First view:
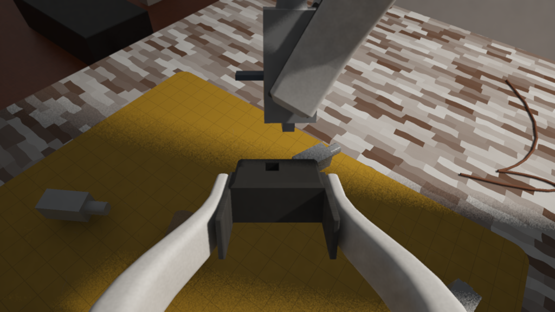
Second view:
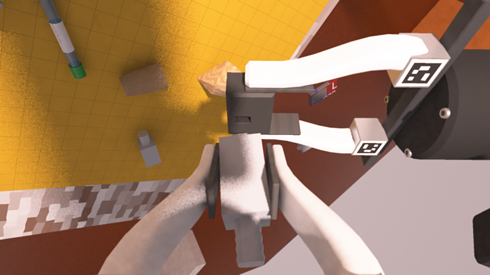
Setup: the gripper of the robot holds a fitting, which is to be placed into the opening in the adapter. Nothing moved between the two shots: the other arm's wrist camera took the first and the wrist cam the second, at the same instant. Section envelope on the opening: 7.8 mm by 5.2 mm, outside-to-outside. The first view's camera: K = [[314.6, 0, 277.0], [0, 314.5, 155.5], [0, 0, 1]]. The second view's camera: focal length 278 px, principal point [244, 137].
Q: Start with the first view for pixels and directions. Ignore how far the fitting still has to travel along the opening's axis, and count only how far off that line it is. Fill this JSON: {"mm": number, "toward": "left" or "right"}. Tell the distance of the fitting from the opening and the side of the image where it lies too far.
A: {"mm": 6, "toward": "right"}
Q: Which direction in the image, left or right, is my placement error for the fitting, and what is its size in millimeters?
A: Right, 6 mm
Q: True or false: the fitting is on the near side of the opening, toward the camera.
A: False
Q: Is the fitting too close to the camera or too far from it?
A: Too far
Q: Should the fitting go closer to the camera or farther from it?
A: Closer
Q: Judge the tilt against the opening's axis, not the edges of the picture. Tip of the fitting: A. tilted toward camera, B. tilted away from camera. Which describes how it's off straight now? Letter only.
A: B
